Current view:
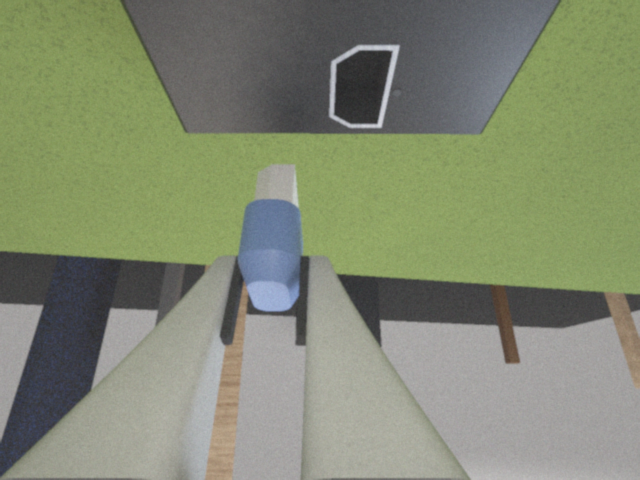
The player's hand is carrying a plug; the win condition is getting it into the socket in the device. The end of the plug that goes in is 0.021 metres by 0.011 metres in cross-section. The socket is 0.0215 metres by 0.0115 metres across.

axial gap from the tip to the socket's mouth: 4.2 mm
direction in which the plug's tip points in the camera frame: [0.00, -0.85, 0.53]
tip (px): (279, 188)
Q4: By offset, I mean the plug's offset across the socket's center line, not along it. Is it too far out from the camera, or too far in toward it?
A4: Too far out from the camera, 34.9 mm.
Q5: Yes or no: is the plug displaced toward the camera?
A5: No
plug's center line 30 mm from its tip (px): (272, 274)
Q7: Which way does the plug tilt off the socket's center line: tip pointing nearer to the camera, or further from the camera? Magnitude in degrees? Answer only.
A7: further, 8°
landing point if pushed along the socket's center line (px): (279, 176)
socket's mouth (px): (359, 91)
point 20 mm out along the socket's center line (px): (363, 163)
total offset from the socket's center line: 40.7 mm
